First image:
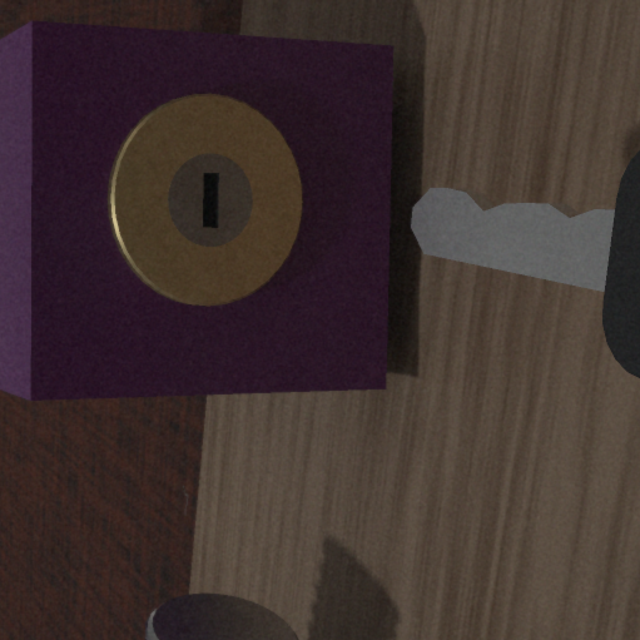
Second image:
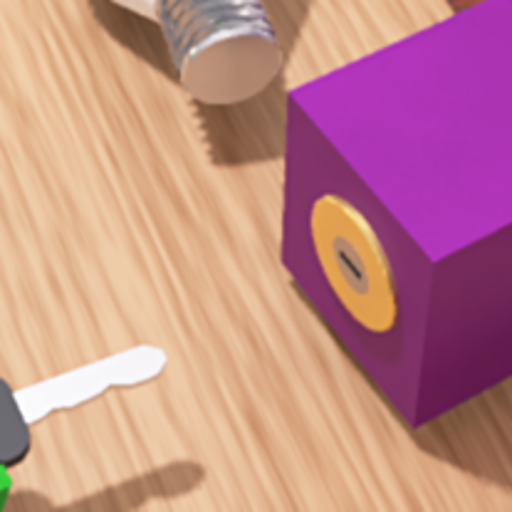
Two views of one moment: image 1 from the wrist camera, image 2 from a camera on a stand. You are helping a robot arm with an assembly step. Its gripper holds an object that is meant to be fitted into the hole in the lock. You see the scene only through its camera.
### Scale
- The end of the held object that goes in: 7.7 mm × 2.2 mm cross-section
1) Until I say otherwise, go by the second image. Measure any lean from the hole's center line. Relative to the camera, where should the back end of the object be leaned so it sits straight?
Toward the camera

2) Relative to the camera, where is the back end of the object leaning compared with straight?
Away from the camera

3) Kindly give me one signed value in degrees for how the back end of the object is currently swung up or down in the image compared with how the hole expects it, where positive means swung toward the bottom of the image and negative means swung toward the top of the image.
-6°

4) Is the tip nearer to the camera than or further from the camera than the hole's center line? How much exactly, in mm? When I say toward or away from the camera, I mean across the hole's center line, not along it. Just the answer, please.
6.7 mm further

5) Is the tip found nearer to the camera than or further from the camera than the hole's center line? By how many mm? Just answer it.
6.7 mm further
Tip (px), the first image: (419, 217)
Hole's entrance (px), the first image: (210, 200)
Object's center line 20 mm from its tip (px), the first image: (536, 236)
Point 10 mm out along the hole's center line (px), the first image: (241, 197)
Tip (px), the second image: (164, 357)
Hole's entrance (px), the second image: (350, 265)
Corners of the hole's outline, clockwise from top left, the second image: (340, 249), (361, 274), (361, 281), (340, 256)
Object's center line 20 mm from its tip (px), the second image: (74, 391)
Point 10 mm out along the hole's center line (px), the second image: (311, 285)
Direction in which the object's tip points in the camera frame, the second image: [0.91, -0.28, 0.31]
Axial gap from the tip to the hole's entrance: 44.2 mm
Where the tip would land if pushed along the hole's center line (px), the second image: (339, 269)
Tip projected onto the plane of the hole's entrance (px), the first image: (244, 226)

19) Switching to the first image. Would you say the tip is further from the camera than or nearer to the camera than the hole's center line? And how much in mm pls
5.2 mm further

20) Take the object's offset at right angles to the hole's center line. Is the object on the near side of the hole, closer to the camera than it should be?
No
